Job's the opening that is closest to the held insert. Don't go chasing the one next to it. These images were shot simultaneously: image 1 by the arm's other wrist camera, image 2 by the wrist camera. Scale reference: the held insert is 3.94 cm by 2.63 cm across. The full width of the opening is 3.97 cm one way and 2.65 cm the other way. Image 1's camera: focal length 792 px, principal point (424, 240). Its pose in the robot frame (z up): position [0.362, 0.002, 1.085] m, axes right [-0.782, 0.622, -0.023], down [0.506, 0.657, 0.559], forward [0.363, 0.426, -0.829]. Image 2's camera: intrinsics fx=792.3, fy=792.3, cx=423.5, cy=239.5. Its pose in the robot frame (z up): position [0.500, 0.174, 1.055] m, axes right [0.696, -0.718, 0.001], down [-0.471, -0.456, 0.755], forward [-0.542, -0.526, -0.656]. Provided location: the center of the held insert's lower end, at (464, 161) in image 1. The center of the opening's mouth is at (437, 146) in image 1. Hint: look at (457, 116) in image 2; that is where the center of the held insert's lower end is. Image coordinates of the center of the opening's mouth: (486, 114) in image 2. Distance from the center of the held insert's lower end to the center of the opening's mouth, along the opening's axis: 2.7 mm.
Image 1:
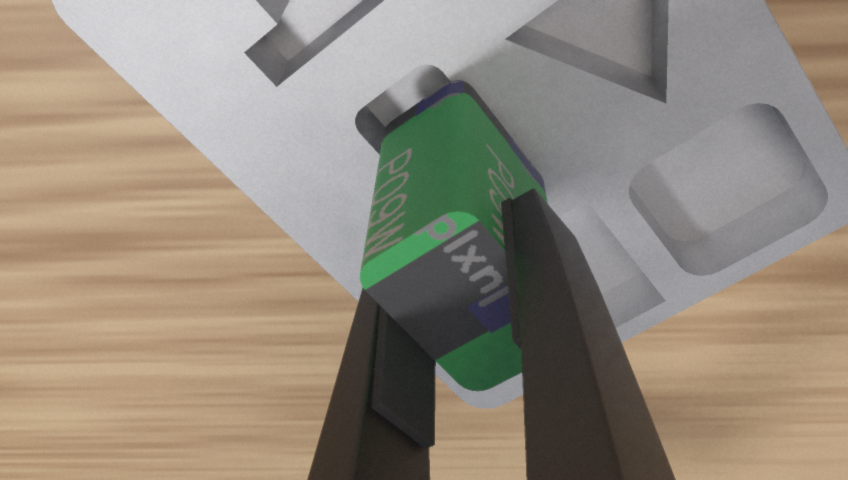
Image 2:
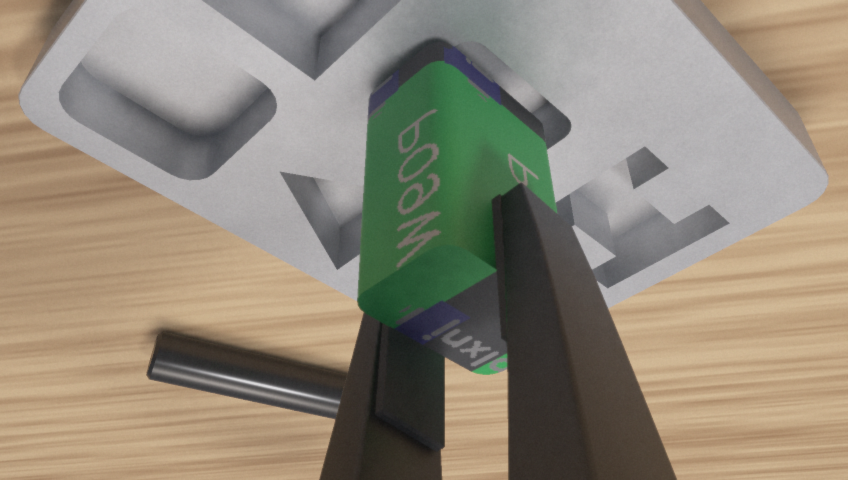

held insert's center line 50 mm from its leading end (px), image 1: (467, 280)
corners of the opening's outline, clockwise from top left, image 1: (346, 119), (430, 56), (525, 172), (444, 225)
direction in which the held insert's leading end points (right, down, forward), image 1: [0.03, -0.56, 0.83]
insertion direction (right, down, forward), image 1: [0.02, -0.56, 0.83]
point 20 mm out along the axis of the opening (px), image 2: (491, 171)
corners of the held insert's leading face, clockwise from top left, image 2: (360, 101), (440, 34), (551, 130), (472, 184)
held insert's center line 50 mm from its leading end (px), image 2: (466, 279)
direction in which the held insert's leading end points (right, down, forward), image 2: [-0.01, -0.75, 0.66]
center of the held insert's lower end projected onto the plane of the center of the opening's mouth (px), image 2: (457, 108)
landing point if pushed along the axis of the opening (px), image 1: (464, 156)
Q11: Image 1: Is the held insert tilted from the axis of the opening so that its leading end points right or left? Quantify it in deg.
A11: right, 0.5°
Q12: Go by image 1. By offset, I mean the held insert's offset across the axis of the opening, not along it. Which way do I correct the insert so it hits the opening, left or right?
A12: left
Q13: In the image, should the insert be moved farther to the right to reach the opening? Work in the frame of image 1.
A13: No
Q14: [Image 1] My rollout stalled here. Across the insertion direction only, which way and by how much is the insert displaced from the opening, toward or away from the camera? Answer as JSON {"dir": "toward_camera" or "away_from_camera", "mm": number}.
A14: {"dir": "away_from_camera", "mm": 2.8}
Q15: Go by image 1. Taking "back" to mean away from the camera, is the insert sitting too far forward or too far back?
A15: too far back
